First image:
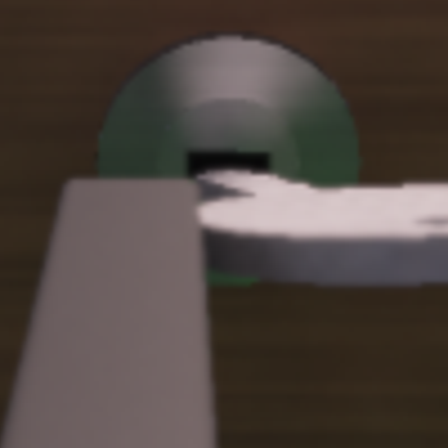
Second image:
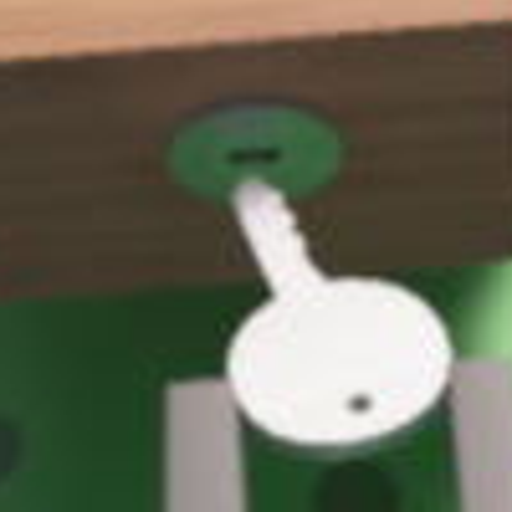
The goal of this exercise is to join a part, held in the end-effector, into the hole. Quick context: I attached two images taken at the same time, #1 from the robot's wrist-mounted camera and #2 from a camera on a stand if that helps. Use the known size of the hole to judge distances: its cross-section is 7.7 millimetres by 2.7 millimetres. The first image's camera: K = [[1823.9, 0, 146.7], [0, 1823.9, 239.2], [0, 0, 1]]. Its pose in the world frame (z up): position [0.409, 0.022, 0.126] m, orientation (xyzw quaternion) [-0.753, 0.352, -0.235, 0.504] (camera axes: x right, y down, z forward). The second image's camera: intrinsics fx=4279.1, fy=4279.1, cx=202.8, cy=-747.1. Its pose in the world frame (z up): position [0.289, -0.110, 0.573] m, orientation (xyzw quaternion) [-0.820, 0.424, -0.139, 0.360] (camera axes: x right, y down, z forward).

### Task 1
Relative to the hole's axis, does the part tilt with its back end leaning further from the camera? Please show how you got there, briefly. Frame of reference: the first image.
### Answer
Tip at [222, 182]
30 mm back along its center line: [347, 217]
If it were straight, that would be at [234, 326]
The difference has a component of 86.2 px nearer to the camera
At about 12.45 px/mm, that's 86.2 / 12.45 = 6.9 mm
Its back end leans asin(6.9 / 30) = 13° that way, so its tip points further from the camera
Answer: no
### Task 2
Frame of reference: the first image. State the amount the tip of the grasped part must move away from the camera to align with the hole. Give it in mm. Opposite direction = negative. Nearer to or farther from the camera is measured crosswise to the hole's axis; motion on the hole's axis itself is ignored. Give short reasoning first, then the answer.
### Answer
The first image: tip at [222, 182], hole at [228, 165]
The second image: tip at [251, 182], hole at [254, 155]
Let g be the gap along the axis, d the offset away from the first image's camera, and s the offset to the right in the first image
s ≈ -0.7 mm
In the first image it looks 1.5 mm out along the axis: 0.35 g + 0.94 d + 0.01 s = 1.5
In the second image it looks 3.6 mm out along the axis: 0.84 g + 0.54 d - 0.08 s = 3.6
Solving: g = 4.2 mm, d = 0.0 mm
Answer: 0.0
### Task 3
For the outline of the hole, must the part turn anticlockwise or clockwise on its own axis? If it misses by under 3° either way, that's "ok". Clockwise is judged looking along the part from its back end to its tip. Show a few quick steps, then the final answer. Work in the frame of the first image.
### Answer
Across its tip, its midline runs from [222, 171] to [222, 194]
Matched to the hole, that would run from [222, 171] to [222, 194]
So it's rolled about 0°
Answer: ok
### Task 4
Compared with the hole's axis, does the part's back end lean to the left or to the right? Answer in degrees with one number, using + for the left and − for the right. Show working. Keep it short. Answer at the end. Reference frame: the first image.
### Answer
Tip at [222, 182]
30 mm back along its center line: [347, 217]
If it were straight, that would be at [234, 326]
The difference has a component of 121.8 px to the right
At about 13.63 px/mm, that's 121.8 / 13.63 = 8.9 mm
Its back end leans asin(8.9 / 30) = 17° that way, so its tip points to the left
Answer: -17
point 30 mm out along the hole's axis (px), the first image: [241, 301]
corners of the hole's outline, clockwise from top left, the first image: [186, 150], [270, 151], [269, 179], [186, 179]
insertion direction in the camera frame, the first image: [0.01, -0.38, 0.92]
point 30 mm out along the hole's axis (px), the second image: [265, 347]
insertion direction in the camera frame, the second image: [-0.04, -0.70, 0.71]
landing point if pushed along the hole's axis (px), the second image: [250, 156]
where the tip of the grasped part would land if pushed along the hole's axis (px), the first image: [221, 166]
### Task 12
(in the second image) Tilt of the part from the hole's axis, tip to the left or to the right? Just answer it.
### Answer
left
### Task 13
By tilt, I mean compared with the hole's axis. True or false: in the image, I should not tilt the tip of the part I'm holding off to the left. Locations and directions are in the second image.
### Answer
True
